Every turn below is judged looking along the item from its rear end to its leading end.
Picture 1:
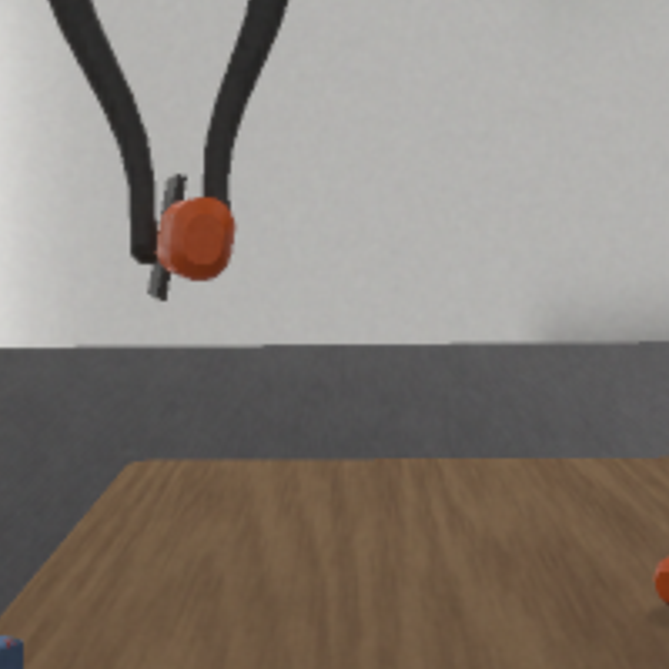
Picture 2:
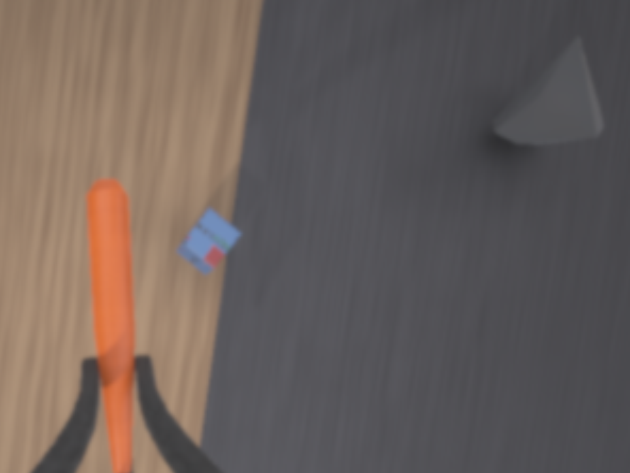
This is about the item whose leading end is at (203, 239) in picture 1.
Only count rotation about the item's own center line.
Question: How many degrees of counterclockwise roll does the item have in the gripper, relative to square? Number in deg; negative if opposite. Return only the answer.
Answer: 10.0
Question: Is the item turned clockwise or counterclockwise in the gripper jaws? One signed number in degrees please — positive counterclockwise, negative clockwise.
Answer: 10.0
